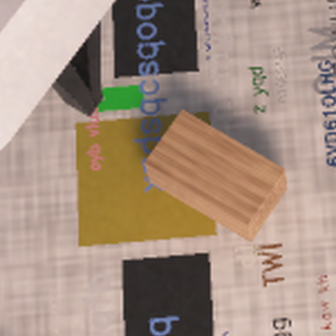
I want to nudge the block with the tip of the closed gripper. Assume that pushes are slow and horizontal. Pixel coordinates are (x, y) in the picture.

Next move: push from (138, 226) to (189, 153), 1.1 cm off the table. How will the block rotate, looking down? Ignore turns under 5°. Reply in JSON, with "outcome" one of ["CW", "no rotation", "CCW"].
{"outcome": "CW"}
